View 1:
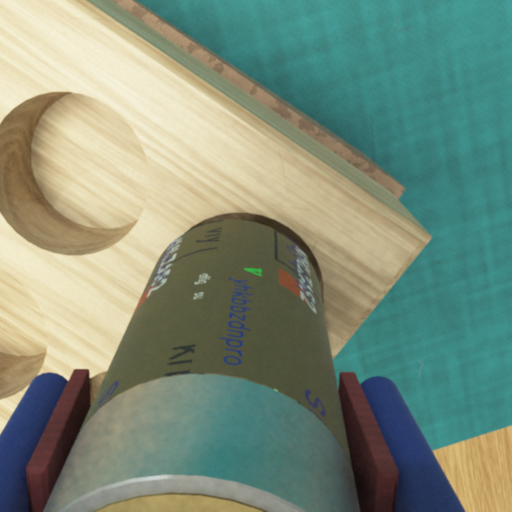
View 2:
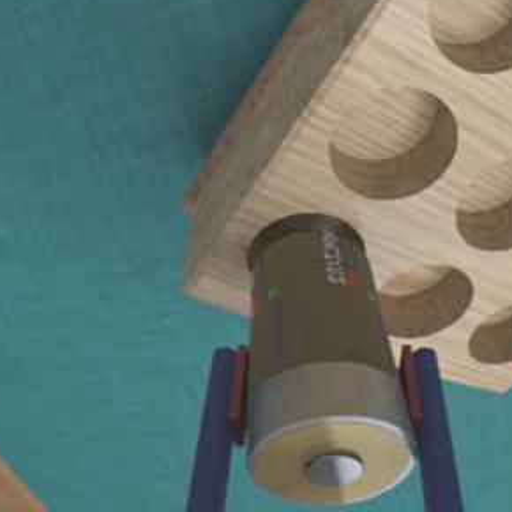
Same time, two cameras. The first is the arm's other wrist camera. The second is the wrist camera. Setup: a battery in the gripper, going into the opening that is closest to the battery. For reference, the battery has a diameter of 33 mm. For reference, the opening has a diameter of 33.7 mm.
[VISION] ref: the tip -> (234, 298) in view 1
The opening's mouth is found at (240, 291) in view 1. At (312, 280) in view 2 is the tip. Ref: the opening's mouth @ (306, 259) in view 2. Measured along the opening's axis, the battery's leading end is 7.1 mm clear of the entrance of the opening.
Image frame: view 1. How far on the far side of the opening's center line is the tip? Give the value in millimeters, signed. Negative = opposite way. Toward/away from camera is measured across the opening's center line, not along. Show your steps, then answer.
View 1: tip at (234, 298), opening at (240, 291)
View 2: tip at (312, 280), opening at (306, 259)
Let g be the gap along the axis, d the offset away from view 1's camera, and s the offset to the right in view 1
s ≈ -1.1 mm
In view 1 it looks 1.6 mm out along the axis: 0.38 g + 0.92 d + 0.01 s = 1.6
In view 2 it looks 5.8 mm out along the axis: 0.67 g - 0.73 d - 0.16 s = 5.8
Solving: g = 7.1 mm, d = -1.2 mm
So: -1.2

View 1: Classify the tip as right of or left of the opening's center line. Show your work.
Tip at (234, 298), opening at (240, 291)
Gap along the axis ≈ 7.1 mm
Pushed straight in, it lands at (236, 285)
Its miss has a component of 5.2 px left
Scale that way ≈ 4.89 px/mm
Offset = 5.2 / 4.89 = 1.1 mm
So: left

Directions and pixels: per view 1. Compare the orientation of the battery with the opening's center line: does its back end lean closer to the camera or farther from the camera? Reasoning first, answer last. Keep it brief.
If it were straight, the battery would be seen about 23° from end-on
It's seen about 28° from end-on
Its back end leans 28 - 23 = 5° farther from the camera, so its tip points closer to the camera
So: farther

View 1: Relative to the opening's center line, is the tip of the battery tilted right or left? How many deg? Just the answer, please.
left, 2 deg
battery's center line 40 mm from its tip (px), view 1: (214, 452)
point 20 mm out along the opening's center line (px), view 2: (313, 310)
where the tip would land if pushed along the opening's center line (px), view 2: (309, 263)
